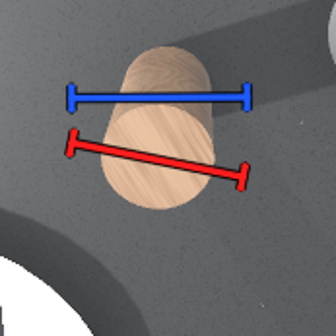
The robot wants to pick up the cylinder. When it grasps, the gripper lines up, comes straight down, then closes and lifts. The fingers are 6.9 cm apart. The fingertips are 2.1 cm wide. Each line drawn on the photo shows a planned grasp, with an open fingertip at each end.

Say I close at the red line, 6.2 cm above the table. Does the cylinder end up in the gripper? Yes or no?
Yes
